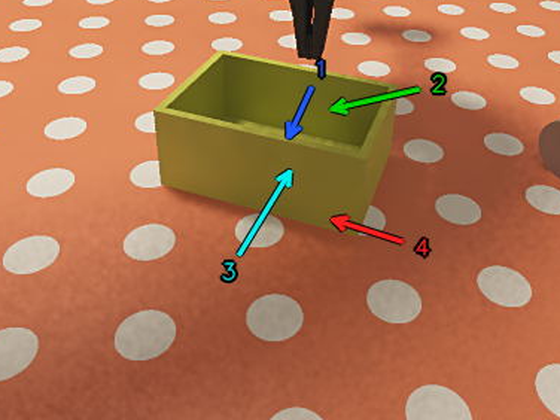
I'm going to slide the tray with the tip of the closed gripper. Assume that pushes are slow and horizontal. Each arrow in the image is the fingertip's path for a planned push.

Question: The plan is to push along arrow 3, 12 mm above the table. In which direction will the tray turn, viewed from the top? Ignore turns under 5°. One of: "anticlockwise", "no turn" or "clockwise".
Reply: anticlockwise

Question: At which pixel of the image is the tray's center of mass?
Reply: [281, 141]
